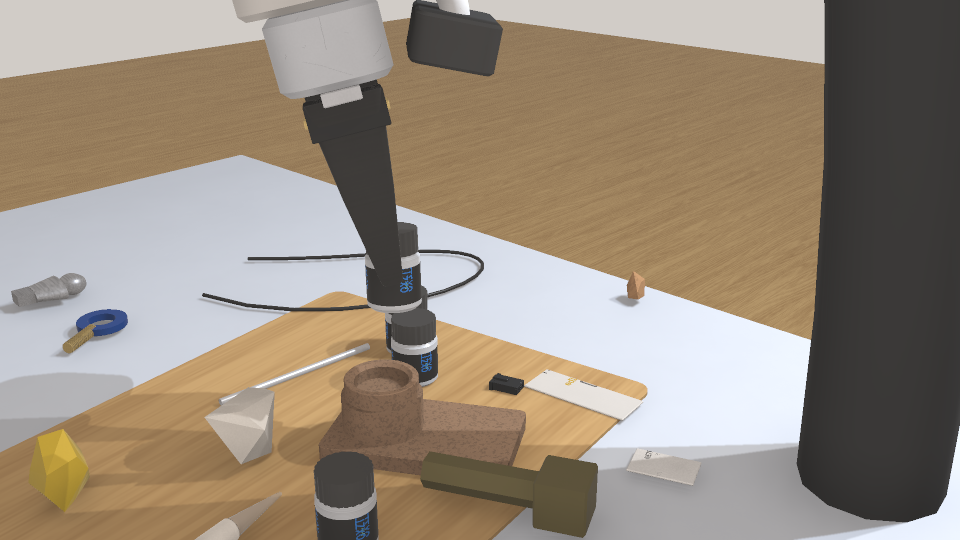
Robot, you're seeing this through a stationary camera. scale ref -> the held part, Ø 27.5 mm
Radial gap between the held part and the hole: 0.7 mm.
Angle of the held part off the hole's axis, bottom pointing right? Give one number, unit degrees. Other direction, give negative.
0
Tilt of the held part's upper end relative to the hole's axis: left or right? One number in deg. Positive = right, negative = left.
0
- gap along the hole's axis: 4.13 cm
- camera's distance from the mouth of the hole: 52.0 cm
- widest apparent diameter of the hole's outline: 55 px
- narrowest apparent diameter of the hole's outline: 26 px
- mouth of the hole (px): [381, 376]
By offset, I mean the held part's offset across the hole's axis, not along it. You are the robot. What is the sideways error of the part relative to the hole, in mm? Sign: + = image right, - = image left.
+8.5 mm
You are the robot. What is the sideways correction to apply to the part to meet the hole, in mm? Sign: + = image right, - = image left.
-8.5 mm
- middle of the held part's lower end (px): [394, 305]
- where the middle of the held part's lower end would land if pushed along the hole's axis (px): [397, 377]
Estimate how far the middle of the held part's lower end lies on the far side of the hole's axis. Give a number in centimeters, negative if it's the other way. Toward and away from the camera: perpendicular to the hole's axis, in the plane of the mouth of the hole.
-0.20
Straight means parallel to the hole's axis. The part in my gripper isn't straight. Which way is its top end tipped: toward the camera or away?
Away from the camera.
